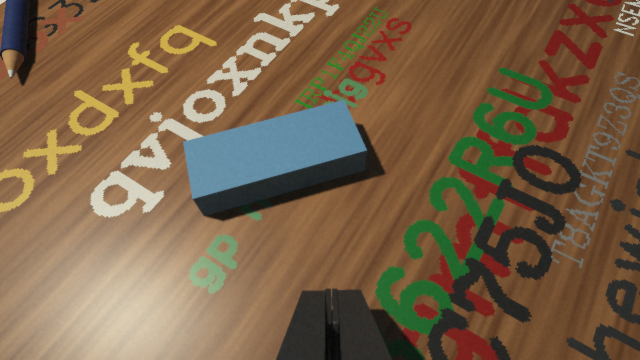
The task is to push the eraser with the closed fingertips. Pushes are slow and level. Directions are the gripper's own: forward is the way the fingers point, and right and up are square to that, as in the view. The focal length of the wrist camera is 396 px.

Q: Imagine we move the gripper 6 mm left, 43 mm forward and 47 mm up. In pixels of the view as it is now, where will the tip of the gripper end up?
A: (310, 121)

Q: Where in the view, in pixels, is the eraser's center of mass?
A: (276, 156)

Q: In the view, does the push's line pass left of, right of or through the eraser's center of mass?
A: Right of it

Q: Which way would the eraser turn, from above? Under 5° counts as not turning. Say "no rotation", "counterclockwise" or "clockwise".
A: counterclockwise

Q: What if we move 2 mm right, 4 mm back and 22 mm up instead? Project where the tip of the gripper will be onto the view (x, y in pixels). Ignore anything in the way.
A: (336, 236)

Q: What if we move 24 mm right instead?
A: (423, 308)
